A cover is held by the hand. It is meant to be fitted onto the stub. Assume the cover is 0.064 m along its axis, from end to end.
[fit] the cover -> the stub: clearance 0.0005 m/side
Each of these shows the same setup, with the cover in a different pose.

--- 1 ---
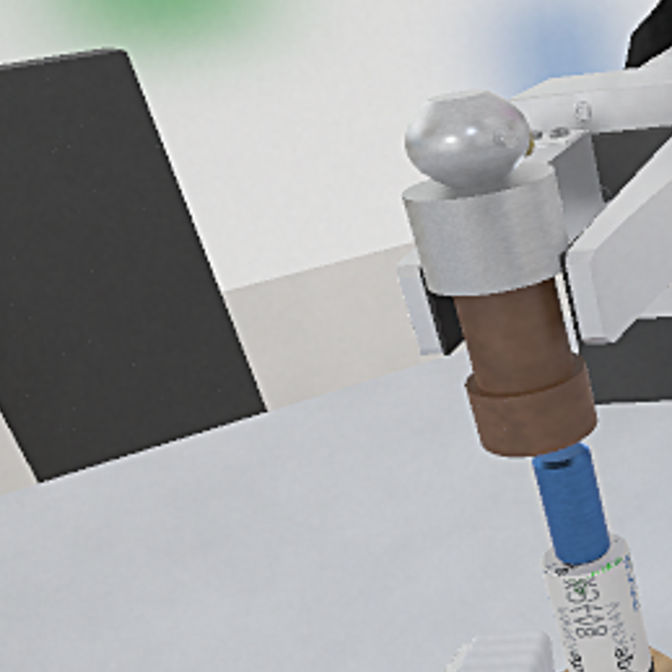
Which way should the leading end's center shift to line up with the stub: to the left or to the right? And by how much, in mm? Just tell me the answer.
right, 3.1 mm
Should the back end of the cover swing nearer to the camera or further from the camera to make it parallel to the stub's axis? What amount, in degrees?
0 degrees
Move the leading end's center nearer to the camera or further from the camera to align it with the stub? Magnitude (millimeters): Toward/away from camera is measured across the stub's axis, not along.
further, 7.7 mm
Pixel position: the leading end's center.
(539, 431)
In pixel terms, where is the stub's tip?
(559, 450)

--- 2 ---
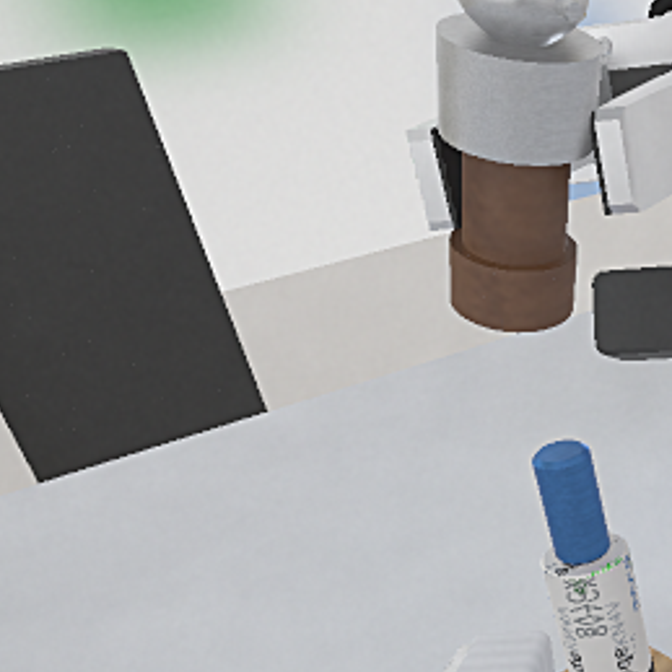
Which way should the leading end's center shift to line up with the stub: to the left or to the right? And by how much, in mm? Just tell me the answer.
right, 2.3 mm
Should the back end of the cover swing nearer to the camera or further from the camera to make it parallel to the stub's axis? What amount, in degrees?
further, 13 degrees
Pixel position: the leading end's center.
(512, 303)
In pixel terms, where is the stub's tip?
(559, 450)
